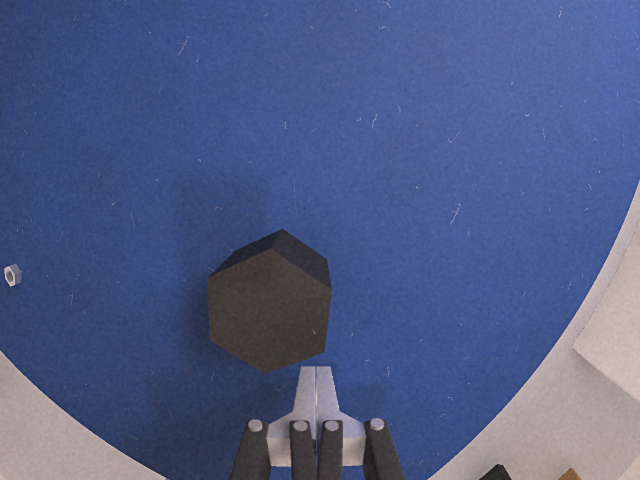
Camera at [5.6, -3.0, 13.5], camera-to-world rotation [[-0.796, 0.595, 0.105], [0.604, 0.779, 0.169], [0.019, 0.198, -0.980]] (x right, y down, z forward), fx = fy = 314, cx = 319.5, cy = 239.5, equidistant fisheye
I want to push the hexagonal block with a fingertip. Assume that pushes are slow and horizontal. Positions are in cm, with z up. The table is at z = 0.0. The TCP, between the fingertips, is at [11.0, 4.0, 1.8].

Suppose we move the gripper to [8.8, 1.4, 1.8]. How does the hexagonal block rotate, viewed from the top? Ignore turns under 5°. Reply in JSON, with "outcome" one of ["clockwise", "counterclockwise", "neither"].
{"outcome": "counterclockwise"}

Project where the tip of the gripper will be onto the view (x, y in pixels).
[318, 314]
